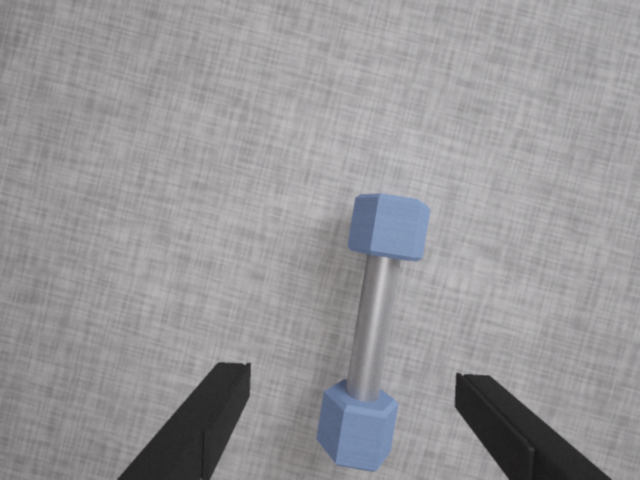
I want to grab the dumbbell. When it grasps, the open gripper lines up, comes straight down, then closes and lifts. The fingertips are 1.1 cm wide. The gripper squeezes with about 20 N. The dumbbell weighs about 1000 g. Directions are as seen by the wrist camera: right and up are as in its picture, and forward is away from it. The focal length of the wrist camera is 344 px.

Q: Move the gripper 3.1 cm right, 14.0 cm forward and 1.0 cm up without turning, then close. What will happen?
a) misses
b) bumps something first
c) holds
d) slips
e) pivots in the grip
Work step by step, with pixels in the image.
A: Open fingertips: [333, 287] and [422, 291]
Their height above the table: 2.1 cm
Way in: clear.
The fingers overlap it by 1.4 cm from their tips.
Width at the pads: 2.4 cm
Once gripped, the pads press on it about 5° from head-on.
Weight: about 1000 g
Center of mass: [372, 325], 2.6 cm horizontally from the middle of where it's gripped
That's more twist than the pads can resist.
Answer: e
